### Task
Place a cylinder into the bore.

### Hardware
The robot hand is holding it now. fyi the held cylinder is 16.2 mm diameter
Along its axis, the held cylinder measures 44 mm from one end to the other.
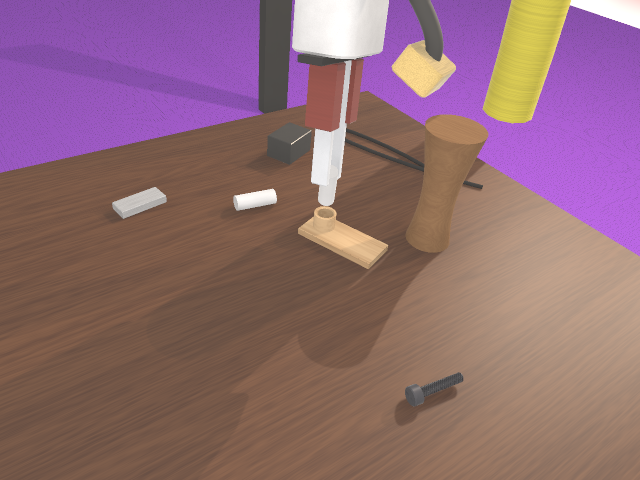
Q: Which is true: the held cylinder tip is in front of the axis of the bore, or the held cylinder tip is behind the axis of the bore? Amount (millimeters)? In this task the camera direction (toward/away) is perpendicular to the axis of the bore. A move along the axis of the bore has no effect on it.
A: 0.2 mm in front
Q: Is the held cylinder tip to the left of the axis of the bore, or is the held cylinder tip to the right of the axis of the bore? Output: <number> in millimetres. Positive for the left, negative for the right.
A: +0.8
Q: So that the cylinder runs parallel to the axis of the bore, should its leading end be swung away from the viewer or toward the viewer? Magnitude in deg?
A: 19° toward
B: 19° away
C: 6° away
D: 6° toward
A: A
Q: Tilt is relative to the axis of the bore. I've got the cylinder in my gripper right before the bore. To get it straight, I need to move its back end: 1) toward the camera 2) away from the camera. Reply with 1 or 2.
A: 2
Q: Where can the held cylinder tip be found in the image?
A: (326, 199)
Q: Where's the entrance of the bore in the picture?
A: (325, 212)
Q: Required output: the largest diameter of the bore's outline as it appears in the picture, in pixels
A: 16
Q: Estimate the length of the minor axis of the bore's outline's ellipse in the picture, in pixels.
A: 9
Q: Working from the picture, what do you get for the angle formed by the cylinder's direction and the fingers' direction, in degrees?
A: 31
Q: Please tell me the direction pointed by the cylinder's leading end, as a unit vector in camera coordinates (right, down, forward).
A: [-0.08, 0.53, 0.84]
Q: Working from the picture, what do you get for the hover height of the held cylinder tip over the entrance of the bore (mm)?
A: 16.3
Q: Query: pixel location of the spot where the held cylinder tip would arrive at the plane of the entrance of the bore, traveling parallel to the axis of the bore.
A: (324, 212)
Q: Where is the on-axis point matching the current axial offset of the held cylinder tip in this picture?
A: (326, 199)
